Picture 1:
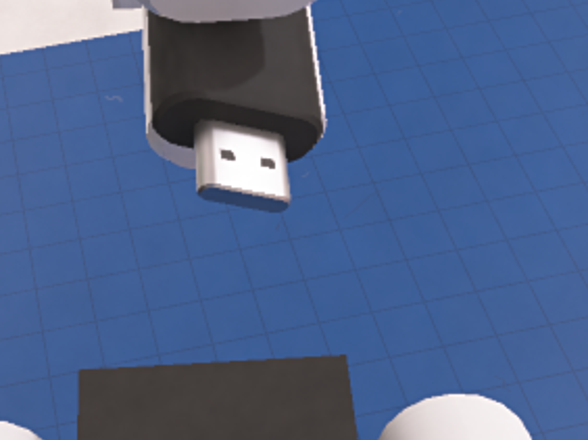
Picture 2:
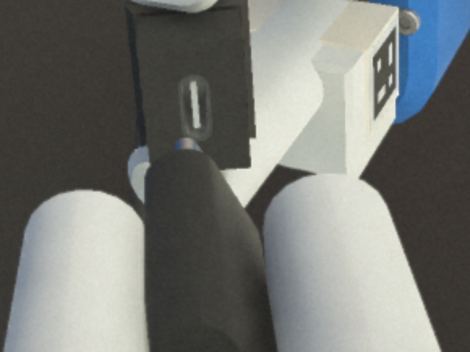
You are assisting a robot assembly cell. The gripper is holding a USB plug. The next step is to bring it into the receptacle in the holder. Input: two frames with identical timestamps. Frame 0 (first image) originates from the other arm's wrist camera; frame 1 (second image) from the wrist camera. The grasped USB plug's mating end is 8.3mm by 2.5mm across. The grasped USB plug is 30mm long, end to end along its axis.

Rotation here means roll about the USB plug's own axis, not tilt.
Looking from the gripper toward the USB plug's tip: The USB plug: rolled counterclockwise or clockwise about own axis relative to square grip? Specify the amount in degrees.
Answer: Counterclockwise, 24°
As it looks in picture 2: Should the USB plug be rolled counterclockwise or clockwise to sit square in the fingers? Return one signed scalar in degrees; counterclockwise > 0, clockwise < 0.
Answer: -24
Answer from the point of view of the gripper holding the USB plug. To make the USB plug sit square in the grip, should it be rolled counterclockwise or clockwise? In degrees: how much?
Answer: Clockwise, 24°
